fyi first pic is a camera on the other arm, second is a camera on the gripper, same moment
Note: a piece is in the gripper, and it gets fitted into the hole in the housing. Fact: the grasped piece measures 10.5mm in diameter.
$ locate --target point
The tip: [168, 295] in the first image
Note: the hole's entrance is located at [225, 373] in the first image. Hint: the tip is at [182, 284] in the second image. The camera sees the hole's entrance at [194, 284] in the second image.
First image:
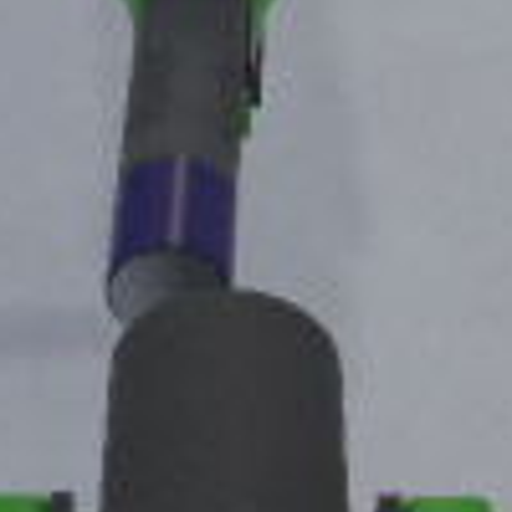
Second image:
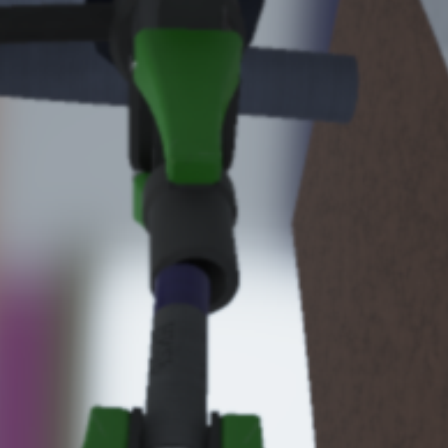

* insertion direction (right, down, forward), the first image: [-0.01, 0.68, -0.73]

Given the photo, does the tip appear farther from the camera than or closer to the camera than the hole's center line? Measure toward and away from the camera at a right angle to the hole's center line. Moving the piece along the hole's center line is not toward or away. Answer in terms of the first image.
closer

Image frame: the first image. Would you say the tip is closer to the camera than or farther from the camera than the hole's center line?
closer
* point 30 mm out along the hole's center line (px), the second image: [202, 390]
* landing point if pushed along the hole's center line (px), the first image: [166, 345]

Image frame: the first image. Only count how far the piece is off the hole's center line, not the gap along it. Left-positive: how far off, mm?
4.7 mm

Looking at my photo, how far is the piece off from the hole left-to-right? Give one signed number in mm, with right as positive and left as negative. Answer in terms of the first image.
-4.7 mm
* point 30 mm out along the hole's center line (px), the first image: [227, 153]
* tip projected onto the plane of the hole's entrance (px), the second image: [181, 265]

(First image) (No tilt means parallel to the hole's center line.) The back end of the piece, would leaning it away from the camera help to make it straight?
Yes
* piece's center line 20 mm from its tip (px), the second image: [178, 357]
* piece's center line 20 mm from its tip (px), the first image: [181, 141]
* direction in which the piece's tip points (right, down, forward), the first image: [-0.04, 0.73, -0.69]

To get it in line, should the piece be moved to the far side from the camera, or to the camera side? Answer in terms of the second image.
To the far side from the camera, 4.9 mm.
